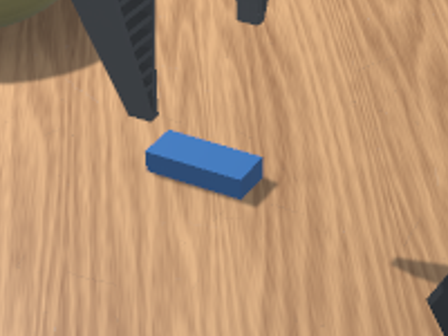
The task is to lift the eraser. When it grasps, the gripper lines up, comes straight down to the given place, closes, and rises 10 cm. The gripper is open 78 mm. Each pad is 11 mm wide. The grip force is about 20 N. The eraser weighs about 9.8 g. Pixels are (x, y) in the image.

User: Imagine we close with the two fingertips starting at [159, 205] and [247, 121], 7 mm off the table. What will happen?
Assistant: It's held firmly, and lifts cleanly.
